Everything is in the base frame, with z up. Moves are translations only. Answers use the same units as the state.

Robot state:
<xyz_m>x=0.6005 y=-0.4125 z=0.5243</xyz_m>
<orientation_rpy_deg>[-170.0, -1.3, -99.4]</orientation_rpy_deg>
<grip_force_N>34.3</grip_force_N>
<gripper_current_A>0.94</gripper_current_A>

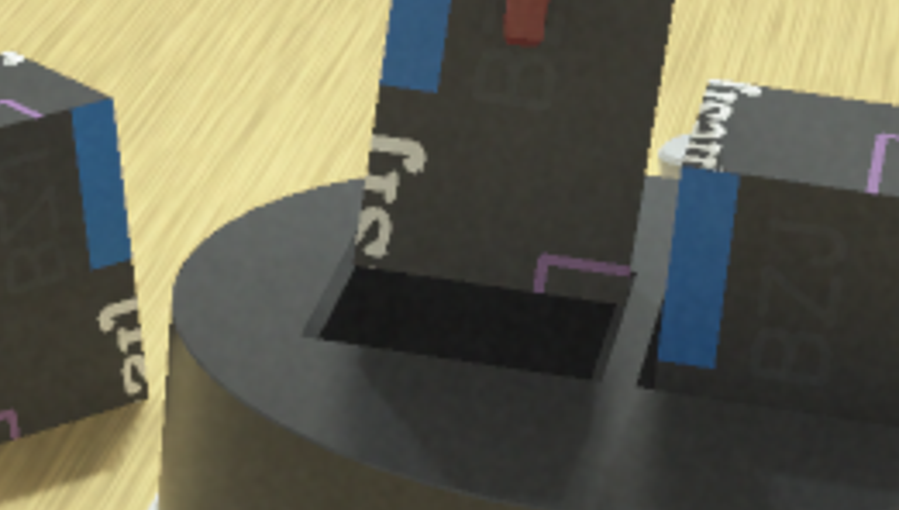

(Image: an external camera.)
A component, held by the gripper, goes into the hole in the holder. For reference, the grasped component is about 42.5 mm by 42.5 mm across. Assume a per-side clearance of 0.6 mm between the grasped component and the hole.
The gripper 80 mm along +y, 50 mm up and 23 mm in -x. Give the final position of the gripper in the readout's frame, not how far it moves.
x=0.5775 y=-0.3325 z=0.5743
